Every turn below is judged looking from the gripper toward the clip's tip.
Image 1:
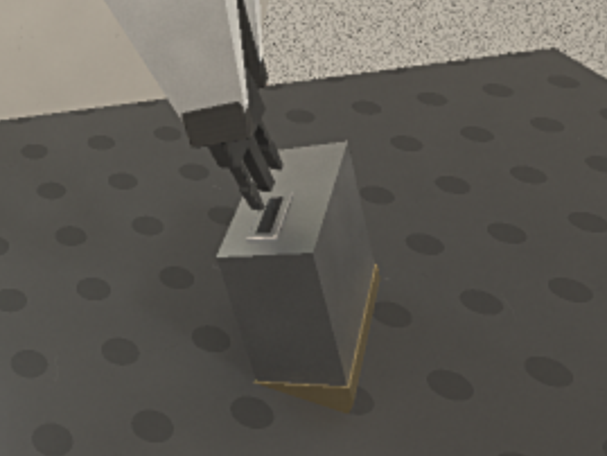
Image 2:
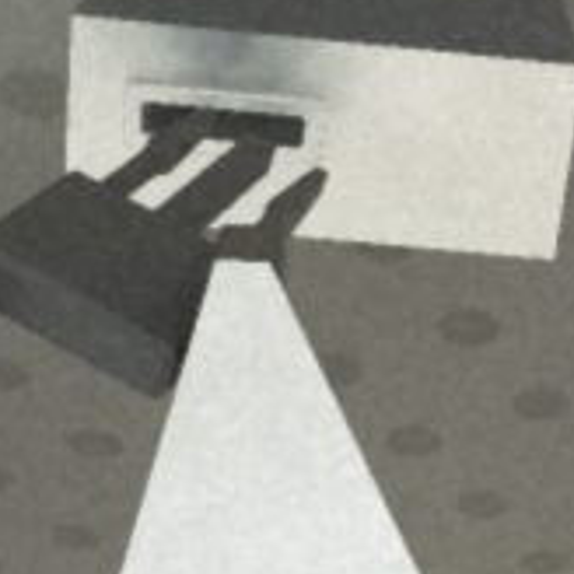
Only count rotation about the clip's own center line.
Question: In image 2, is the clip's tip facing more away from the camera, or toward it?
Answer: away

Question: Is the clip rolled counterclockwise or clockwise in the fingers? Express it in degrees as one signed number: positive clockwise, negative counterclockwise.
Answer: 19
